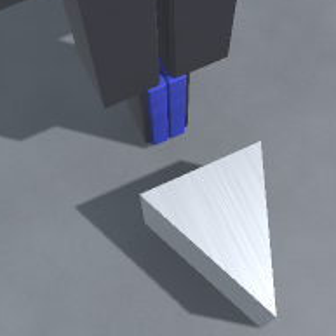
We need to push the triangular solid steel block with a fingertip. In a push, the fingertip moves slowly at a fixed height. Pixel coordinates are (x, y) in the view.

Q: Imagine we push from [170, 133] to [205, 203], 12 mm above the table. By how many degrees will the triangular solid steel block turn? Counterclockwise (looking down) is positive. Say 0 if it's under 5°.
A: 0
